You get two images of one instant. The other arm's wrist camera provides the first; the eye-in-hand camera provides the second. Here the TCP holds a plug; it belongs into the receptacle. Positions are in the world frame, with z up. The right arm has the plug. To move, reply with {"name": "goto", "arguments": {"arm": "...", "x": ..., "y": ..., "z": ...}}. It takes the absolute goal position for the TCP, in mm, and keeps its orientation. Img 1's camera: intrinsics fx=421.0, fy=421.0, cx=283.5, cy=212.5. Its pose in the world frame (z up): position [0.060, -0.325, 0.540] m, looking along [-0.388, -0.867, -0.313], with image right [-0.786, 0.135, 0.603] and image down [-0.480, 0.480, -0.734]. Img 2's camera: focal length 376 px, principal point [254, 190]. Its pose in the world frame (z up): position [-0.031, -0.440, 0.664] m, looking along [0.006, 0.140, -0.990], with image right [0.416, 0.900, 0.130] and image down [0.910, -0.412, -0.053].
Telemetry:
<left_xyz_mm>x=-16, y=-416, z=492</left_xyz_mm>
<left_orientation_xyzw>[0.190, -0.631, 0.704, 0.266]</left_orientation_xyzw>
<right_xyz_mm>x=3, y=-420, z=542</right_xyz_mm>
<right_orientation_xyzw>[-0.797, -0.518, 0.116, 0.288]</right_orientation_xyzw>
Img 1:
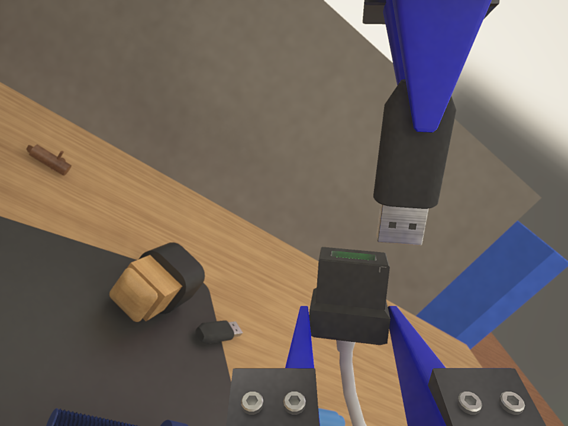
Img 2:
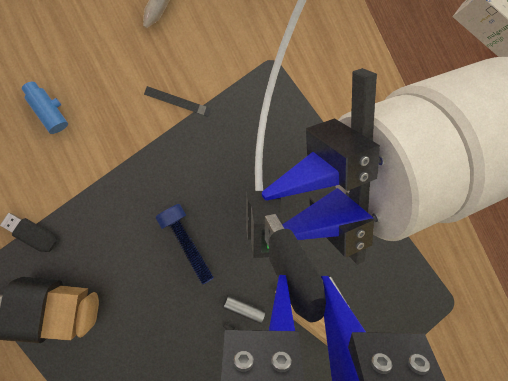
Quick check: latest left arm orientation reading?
[0.190, -0.631, 0.704, 0.266]
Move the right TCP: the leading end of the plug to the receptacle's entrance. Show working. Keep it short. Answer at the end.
Now at x=3, y=-420, z=542
Move by x=6, y=-2, z=-11
x: 3 + 6 = 9
y: -420 - 2 = -422
z: 542 - 11 = 531
So: {"name": "goto", "arguments": {"arm": "right", "x": 9, "y": -422, "z": 531}}
